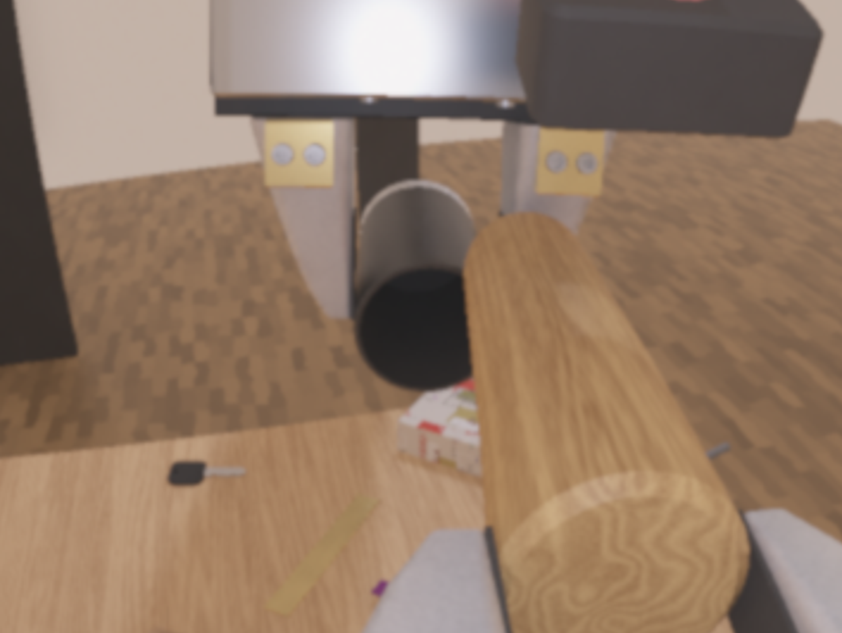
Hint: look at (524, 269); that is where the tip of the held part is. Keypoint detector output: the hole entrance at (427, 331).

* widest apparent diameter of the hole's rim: 137 px
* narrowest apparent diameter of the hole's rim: 120 px
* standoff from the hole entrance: 2.1 mm
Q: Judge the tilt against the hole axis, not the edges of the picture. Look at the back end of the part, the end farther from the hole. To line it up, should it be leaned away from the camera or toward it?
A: Away
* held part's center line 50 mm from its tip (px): (549, 342)
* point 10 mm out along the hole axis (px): (429, 349)
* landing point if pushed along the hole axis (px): (523, 266)
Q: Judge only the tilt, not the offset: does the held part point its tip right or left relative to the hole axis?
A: right
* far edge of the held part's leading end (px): (534, 318)
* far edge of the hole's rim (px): (442, 387)
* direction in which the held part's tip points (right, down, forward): [0.15, -0.32, 0.93]
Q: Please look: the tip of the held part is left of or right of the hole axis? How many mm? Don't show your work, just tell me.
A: right, 28.8 mm
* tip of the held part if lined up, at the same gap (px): (428, 334)
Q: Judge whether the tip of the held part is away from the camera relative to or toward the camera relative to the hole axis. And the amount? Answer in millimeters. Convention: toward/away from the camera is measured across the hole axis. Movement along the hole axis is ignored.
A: toward, 12.1 mm
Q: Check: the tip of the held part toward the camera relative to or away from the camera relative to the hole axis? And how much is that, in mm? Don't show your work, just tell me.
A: toward, 12.1 mm
